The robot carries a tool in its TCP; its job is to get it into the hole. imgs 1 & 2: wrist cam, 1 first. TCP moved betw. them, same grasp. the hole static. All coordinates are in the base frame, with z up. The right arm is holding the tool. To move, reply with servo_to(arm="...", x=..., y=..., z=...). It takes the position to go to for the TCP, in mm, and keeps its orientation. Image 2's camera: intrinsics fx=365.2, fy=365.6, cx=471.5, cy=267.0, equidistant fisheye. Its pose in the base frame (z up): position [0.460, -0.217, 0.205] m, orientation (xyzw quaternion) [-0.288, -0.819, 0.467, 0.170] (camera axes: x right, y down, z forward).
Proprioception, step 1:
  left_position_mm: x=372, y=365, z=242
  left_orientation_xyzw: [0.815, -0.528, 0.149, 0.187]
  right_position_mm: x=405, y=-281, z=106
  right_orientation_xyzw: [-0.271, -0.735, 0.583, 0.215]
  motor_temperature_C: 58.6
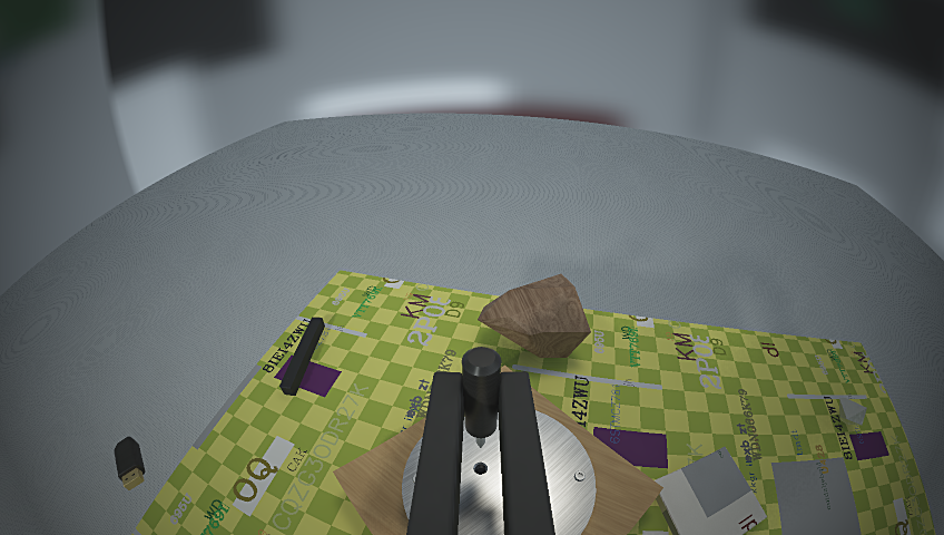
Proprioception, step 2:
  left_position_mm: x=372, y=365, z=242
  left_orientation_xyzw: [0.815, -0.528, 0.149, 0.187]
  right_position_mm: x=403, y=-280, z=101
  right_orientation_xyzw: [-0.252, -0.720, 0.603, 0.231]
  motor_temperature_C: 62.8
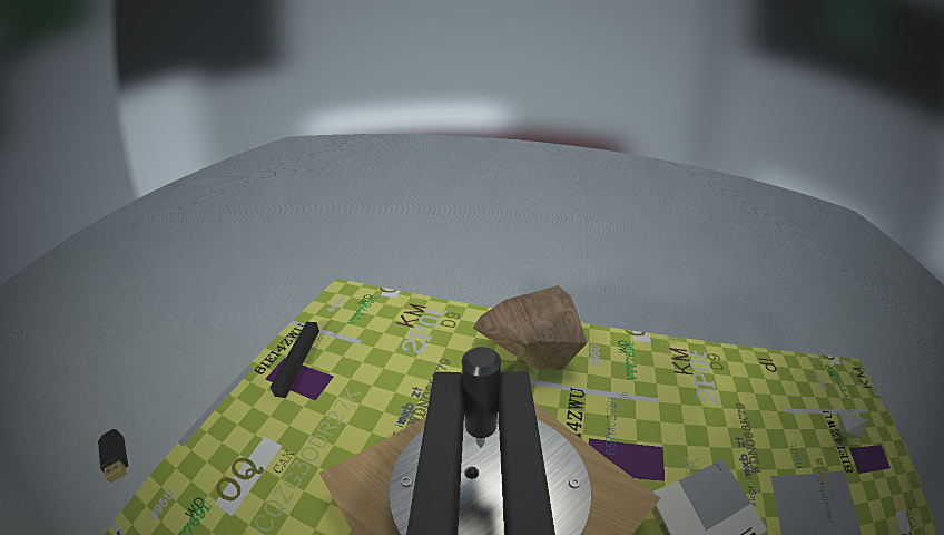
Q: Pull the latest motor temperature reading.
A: 62.8 C
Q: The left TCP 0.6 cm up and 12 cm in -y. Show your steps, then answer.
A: Now at x=372, y=365, z=242
Move by x=0, y=-120, z=6
x: 372 + 0 = 372
y: 365 - 120 = 245
z: 242 + 6 = 248
Final answer: servo_to(arm="left", x=372, y=245, z=248)
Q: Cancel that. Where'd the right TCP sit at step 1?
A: x=405, y=-281, z=106
